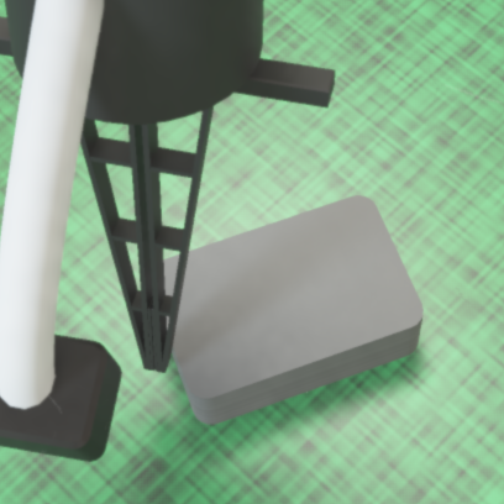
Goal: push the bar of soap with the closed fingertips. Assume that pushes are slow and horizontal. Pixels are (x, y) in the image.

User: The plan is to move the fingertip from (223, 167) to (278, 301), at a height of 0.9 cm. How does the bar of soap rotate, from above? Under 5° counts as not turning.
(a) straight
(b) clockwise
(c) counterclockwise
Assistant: a

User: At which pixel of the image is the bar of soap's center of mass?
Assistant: (285, 308)
